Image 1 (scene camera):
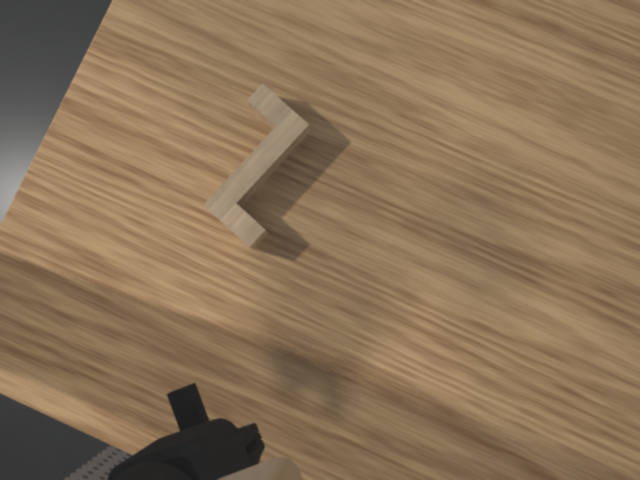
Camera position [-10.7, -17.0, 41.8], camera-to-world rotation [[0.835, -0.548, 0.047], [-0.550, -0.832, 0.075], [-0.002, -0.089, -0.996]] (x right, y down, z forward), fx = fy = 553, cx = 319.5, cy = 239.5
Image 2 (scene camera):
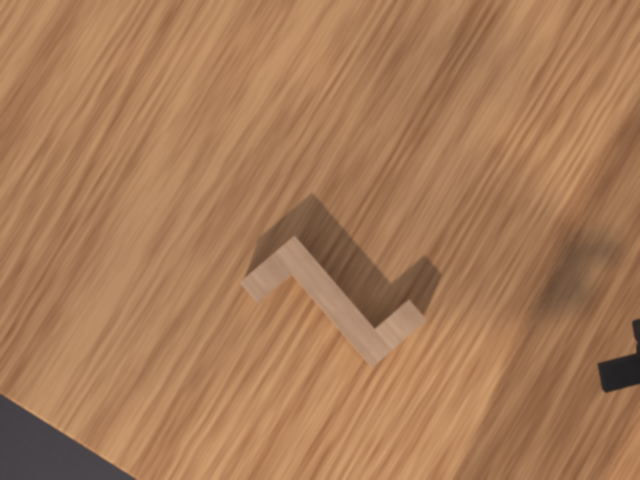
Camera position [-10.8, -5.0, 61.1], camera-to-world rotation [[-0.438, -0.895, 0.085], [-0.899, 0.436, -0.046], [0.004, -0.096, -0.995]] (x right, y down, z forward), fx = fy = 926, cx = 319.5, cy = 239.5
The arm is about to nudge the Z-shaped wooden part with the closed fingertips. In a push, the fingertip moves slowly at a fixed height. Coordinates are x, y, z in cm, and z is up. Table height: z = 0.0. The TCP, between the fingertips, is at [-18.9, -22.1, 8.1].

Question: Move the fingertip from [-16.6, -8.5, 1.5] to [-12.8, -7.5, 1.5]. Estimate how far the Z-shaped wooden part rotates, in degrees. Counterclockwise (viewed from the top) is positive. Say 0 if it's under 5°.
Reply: 0
